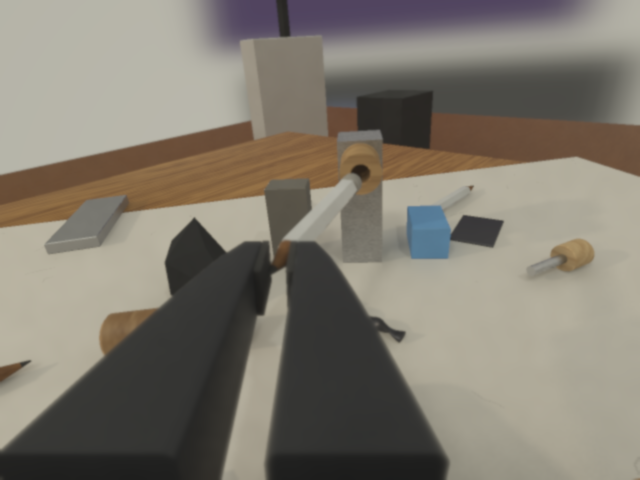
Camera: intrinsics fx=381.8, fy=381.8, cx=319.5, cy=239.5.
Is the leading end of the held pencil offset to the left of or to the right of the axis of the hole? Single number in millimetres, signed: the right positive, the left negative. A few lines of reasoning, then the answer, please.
Leading end at x=352, y=182, hole at x=360, y=174
Gap along the axis ≈ 17.2 mm
Pushed straight in, it lands at x=352, y=172
Its miss has a component of 7.7 px to the left
Scale that way ≈ 1.84 px/mm
Offset = 7.7 / 1.84 = 4.2 mm
So: -4.2

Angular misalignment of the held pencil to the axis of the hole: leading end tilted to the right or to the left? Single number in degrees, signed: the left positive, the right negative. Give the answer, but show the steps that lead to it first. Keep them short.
Leading end at x=352, y=182
50 mm back along its center line: x=314, y=223
If it were straight, that would be at x=352, y=223
The difference has a component of 37.7 px to the left
At about 2.53 px/mm, that's 37.7 / 2.53 = 14.9 mm
Its rear end leans asin(14.9 / 50) = 17° that way, so its leading end points to the right
So: -17

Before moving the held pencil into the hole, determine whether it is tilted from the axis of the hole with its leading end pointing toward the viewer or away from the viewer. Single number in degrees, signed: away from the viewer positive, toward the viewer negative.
-1
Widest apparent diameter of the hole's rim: 20 px
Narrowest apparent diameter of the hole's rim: 19 px
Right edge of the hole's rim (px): x=370, y=174
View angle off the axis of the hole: 17°
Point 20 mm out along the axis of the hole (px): x=361, y=186
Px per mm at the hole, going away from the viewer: 1.8
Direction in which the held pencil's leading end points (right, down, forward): [0.37, -0.45, 0.81]
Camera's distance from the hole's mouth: 21.3 cm
